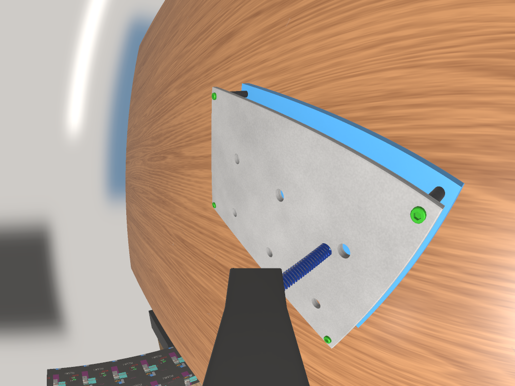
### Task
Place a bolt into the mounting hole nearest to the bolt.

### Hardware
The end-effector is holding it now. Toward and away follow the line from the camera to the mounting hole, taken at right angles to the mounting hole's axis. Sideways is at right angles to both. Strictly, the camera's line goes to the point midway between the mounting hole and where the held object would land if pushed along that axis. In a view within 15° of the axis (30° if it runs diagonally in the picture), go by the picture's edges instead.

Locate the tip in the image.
(326, 249)
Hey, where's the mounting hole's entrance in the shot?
(343, 251)
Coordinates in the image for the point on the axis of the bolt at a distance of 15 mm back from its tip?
(298, 270)
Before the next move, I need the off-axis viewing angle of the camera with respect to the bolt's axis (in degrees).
60
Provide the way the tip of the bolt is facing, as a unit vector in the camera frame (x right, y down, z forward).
[0.81, -0.43, 0.39]
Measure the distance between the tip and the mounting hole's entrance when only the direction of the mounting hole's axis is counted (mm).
4
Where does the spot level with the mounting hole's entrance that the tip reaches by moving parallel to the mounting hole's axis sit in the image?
(333, 244)
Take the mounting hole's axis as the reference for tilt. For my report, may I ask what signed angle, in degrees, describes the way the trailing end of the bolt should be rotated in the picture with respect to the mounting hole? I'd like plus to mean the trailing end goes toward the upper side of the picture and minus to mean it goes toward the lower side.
+6°
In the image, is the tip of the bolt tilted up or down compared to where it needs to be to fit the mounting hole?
up
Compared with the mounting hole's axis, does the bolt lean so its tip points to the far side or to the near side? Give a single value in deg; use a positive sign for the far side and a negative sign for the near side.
-10
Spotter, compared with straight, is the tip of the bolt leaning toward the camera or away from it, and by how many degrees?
Toward the camera, 10°
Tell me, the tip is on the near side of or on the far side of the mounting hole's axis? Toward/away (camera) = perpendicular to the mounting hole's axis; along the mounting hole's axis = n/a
far side
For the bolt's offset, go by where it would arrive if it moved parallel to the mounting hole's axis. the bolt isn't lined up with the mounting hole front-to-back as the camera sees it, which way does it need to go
forward, toward the camera
